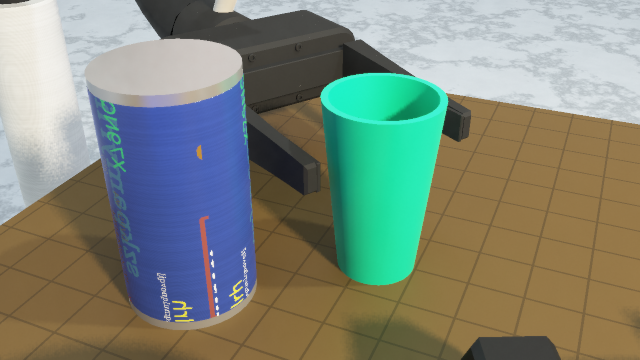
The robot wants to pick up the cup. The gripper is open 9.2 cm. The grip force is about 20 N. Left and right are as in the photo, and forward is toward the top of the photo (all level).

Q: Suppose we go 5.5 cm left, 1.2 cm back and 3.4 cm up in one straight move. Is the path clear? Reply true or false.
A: false
